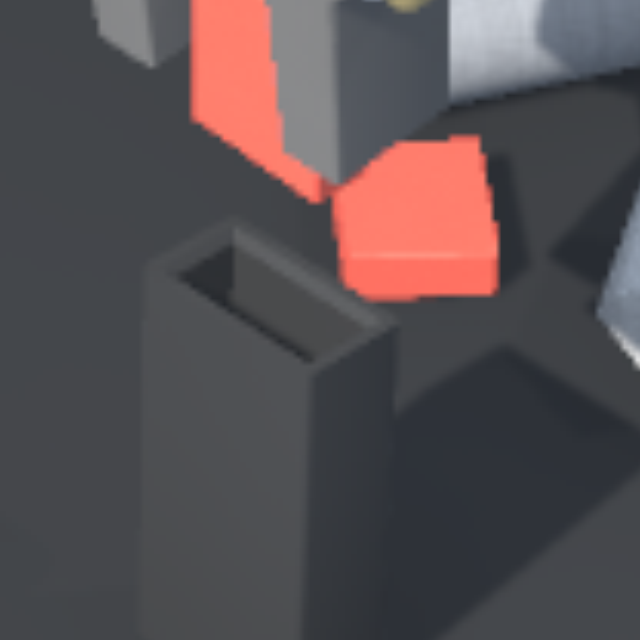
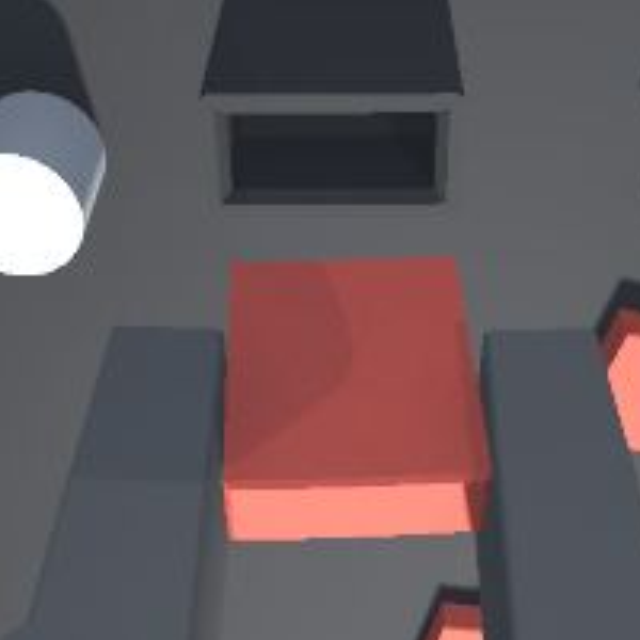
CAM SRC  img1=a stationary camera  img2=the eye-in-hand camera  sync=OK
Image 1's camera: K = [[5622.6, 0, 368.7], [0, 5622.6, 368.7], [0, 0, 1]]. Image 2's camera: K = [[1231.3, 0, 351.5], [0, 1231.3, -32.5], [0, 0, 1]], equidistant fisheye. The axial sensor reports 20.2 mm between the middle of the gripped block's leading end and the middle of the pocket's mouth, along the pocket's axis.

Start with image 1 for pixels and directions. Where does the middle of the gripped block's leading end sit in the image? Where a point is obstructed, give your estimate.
(279, 149)
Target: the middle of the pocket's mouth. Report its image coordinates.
(270, 293)
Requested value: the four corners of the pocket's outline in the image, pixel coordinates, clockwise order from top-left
(174, 267), (233, 234), (367, 319), (308, 354)
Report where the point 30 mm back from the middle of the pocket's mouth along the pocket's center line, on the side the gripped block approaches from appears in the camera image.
(278, 65)
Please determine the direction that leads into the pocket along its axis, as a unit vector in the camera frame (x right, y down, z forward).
[-0.04, 0.79, 0.62]
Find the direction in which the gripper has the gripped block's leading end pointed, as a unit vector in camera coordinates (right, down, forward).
[-0.01, 0.72, 0.70]
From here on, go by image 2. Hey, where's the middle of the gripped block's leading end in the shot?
(343, 286)
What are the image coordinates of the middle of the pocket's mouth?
(332, 157)
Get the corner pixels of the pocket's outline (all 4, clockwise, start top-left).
(225, 118), (437, 117), (435, 194), (230, 195)
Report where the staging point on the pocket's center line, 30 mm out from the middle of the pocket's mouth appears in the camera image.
(325, 354)
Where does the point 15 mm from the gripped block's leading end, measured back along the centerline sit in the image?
(351, 417)
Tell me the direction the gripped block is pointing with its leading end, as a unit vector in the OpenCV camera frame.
[-0.05, -0.46, 0.88]
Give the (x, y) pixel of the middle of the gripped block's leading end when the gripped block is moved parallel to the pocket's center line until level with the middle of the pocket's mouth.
(345, 163)
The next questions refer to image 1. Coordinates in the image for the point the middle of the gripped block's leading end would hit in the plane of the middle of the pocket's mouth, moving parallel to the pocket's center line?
(274, 301)
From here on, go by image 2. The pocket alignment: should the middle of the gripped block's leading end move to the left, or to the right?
Left
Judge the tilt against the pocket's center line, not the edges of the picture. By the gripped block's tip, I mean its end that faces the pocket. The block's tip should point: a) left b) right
b
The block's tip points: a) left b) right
a
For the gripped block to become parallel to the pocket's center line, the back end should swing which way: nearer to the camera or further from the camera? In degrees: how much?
5° nearer
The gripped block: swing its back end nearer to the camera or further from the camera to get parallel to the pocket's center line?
Nearer
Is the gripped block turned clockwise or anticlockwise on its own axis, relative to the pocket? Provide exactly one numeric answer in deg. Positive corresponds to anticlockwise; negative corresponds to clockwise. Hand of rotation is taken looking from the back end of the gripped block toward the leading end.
-1
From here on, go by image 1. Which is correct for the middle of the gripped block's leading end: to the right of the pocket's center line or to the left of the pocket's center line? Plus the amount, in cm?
0.04 cm right
